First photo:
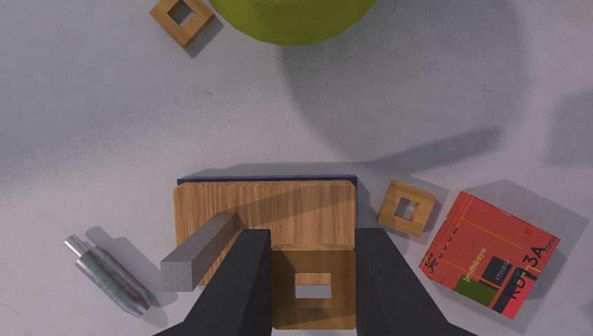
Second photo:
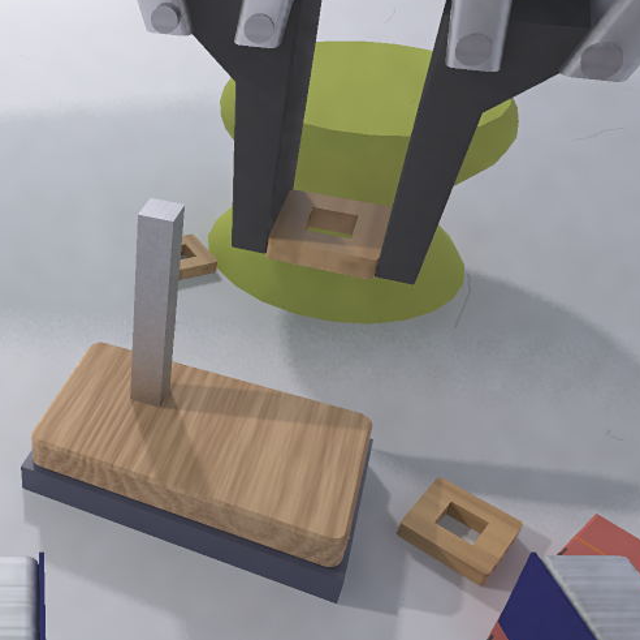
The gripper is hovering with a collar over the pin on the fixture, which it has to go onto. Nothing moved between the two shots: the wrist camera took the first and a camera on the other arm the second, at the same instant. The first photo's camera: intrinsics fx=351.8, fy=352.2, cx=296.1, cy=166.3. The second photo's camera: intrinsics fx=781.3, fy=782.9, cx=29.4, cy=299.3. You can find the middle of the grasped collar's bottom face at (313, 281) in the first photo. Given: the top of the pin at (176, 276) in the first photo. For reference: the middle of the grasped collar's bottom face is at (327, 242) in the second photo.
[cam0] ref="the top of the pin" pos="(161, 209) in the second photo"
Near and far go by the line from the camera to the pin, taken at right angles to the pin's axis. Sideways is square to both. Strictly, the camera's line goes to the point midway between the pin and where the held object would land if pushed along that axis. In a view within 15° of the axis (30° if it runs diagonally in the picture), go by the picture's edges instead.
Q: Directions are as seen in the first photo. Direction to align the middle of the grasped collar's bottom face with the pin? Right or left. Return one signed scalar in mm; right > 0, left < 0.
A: -31.1
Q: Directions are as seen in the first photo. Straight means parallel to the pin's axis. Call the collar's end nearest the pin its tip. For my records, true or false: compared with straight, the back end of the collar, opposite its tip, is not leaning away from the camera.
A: False
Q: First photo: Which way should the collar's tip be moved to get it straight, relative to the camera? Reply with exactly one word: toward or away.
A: away
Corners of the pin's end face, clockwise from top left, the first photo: (160, 261), (191, 261), (192, 291), (162, 291)
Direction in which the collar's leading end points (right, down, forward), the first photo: [0.04, -0.14, 0.99]
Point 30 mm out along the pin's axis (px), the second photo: (170, 70)
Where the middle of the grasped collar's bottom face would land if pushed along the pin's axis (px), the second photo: (326, 244)
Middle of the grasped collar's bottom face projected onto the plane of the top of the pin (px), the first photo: (313, 280)
